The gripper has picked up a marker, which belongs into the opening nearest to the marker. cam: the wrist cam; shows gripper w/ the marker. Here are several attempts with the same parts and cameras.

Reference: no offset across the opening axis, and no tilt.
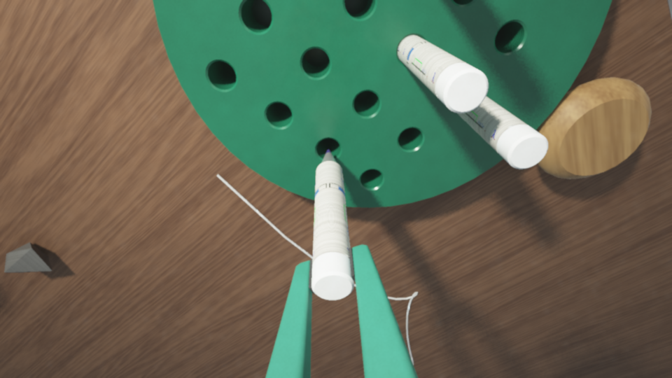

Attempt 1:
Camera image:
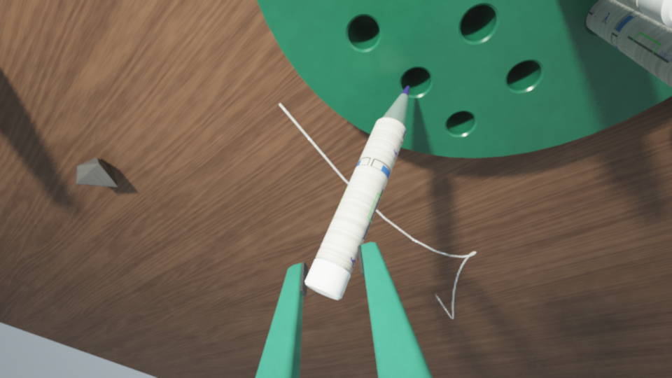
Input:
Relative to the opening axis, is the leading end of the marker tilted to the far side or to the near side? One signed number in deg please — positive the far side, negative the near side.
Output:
-15
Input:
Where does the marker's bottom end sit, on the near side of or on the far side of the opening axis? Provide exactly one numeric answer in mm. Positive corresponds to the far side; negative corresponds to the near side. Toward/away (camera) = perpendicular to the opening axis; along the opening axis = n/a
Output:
-2.9
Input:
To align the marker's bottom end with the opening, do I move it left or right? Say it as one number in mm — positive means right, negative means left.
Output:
4.5
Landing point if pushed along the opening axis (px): (407, 79)

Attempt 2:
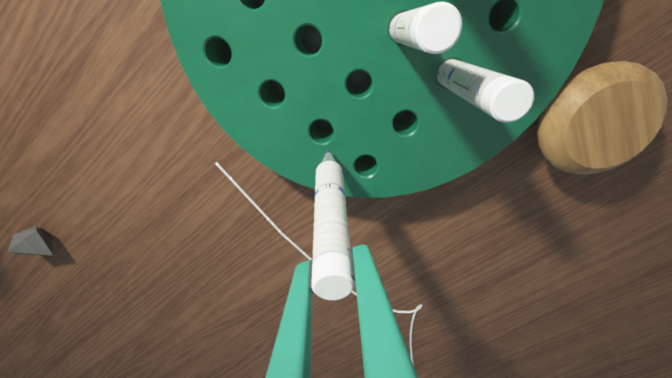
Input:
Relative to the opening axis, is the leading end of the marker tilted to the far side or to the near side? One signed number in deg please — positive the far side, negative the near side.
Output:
-5
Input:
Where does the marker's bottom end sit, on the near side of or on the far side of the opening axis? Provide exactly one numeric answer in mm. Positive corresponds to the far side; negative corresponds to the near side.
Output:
10.2
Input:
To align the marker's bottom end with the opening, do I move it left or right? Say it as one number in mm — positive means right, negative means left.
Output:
-7.8
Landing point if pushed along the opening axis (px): (328, 148)

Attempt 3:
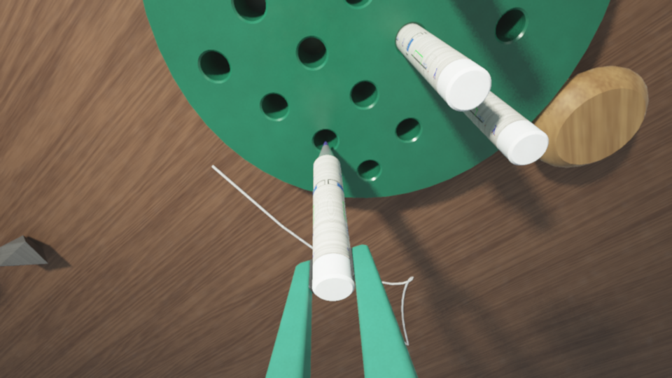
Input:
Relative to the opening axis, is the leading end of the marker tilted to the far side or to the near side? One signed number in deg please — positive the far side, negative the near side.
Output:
0
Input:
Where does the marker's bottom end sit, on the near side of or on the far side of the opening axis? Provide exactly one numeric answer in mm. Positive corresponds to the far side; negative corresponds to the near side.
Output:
-0.1
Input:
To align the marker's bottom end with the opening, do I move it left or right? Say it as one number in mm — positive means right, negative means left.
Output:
0.0
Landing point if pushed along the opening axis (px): (325, 141)

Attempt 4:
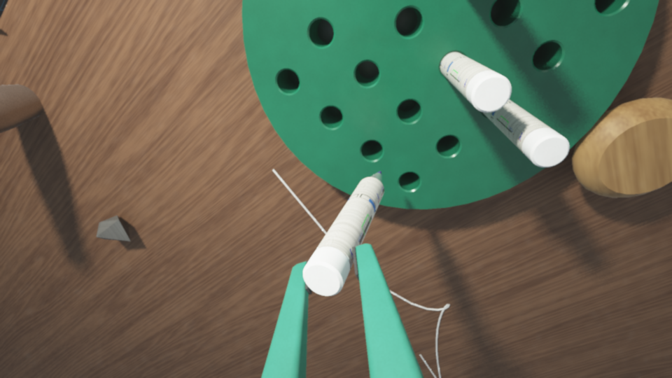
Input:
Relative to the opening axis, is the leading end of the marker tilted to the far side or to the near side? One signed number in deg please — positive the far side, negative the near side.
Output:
5
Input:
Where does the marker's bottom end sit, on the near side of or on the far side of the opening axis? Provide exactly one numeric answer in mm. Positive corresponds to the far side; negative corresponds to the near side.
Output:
3.5
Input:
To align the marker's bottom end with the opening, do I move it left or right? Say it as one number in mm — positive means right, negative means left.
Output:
-6.8
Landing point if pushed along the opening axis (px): (380, 155)
